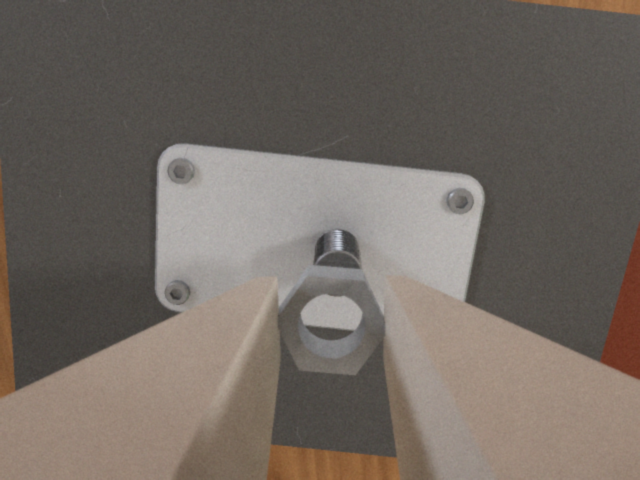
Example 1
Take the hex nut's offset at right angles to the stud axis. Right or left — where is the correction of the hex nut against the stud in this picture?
Right
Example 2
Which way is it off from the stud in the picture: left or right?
Left
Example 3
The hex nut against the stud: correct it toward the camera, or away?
toward the camera
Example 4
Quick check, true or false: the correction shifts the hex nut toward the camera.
True
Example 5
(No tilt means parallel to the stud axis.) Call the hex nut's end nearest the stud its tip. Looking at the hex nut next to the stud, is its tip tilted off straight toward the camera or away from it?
Its tip is tilted off away from the camera.
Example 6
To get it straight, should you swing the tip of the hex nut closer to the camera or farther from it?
closer
